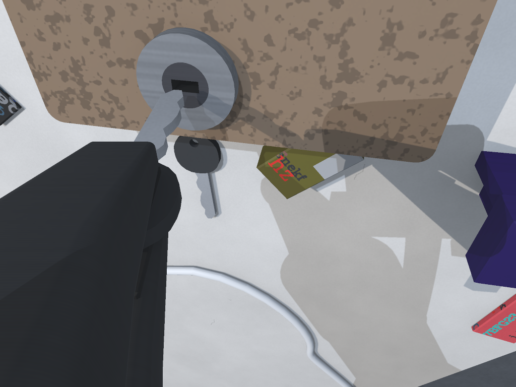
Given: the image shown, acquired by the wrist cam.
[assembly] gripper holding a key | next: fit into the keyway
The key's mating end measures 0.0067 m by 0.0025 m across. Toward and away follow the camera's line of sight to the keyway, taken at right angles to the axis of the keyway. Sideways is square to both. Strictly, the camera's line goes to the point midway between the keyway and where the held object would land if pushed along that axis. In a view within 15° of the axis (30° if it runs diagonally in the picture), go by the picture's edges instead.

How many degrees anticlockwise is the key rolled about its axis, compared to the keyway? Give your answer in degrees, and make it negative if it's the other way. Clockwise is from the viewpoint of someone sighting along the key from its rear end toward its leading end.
0
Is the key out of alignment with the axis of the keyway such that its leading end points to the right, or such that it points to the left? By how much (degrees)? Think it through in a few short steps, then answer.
Leading end at (178, 94)
20 mm back along its center line: (154, 140)
If it were straight, that would be at (146, 136)
The difference has a component of 8.8 px to the right
At about 4.97 px/mm, that's 8.8 / 4.97 = 1.8 mm
Its rear end leans asin(1.8 / 20) = 5° that way, so its leading end points to the left
=> 5° left
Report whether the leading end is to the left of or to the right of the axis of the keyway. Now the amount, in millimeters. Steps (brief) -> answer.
Leading end at (178, 94), keyway at (185, 86)
Gap along the axis ≈ 5.1 mm
Pushed straight in, it lands at (185, 85)
Its miss has a component of 0.4 px to the left
Scale that way ≈ 4.03 px/mm
Offset = 0.4 / 4.03 = 0.1 mm
=> 0.1 mm left
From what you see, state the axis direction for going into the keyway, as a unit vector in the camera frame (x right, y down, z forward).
[0.18, -0.65, 0.74]
